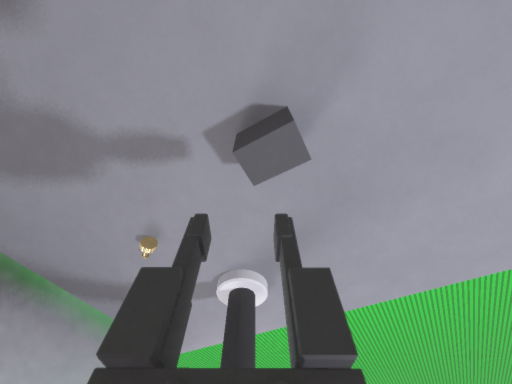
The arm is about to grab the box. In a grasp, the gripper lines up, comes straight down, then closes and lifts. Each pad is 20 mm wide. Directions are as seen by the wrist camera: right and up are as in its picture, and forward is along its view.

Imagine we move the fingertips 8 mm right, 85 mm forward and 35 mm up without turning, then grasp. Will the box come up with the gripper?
No

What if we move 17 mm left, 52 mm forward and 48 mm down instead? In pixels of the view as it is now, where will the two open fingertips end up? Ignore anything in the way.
(203, 270) and (250, 270)

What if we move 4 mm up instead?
(210, 221) and (273, 221)
